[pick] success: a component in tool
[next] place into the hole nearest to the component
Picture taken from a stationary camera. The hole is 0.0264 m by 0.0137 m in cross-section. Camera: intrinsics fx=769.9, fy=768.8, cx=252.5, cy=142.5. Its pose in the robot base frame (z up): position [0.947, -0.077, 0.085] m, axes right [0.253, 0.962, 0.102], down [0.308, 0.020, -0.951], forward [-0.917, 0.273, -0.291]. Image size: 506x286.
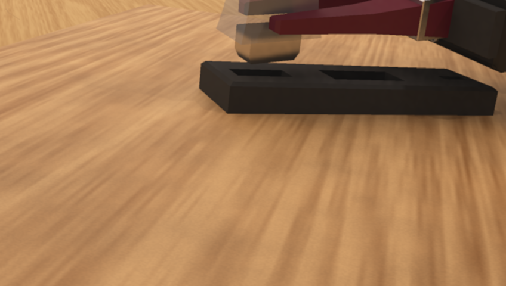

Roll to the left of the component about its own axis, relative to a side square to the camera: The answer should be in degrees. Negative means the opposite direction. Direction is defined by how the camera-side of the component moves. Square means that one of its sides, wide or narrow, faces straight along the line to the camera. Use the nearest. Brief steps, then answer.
Across its bottom, its midline runs from [244, 60] to [287, 55]
Square to the camera, that would run from [241, 55] to [291, 60]
So it's rolled about 33° to the right
Final answer: -33

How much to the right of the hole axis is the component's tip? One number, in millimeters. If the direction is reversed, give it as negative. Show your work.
Bottom at [266, 57], hole at [260, 72]
Gap along the axis ≈ 7.3 mm
Pushed straight in, it lands at [264, 73]
Its miss has a component of 4.0 px to the right
Scale that way ≈ 2.22 px/mm
Offset = 4.0 / 2.22 = 1.8 mm
Final answer: +1.8

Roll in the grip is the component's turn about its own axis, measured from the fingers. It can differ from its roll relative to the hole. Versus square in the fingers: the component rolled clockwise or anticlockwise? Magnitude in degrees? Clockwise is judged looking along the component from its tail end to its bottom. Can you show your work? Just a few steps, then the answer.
Across its bottom, its midline runs from [244, 60] to [287, 55]
Square in the fingers, that would run from [244, 60] to [287, 55]
So it's rolled about 0°
Final answer: 0 degrees

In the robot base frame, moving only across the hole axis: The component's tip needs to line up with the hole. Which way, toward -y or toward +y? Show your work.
Move to the right ≈ -1.8 mm, along [0.29, 0.96, 0.00]
Move away from the viewer ≈ 1.6 mm, along [-0.96, 0.29, 0.00]
y: -1.8 × 0.96 + 1.6 × 0.29 = -1.3 mm
Final answer: -y

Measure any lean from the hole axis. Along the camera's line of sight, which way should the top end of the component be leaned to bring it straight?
Away from the camera

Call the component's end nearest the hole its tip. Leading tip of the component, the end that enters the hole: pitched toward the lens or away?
Away

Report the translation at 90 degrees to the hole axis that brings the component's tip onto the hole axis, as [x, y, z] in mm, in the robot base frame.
[-2.1, -1.3, 0.0]

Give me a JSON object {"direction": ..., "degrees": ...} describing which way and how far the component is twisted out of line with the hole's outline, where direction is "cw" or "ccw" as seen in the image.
{"direction": "ccw", "degrees": 11}

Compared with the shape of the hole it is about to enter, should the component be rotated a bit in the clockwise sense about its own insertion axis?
Yes

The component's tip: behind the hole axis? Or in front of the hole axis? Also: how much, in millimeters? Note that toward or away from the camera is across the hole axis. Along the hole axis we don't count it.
Unclear from this view: somewhere between 8.0 mm in front and 2.0 mm behind. I'd look again from closer, or from another side.

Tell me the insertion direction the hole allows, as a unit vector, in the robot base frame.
[0.00, 0.00, -1.00]

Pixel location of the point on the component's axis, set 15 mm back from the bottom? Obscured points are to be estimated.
[269, 25]

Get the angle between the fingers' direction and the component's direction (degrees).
88

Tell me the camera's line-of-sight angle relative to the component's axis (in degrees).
71

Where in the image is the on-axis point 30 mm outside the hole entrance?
[267, 6]
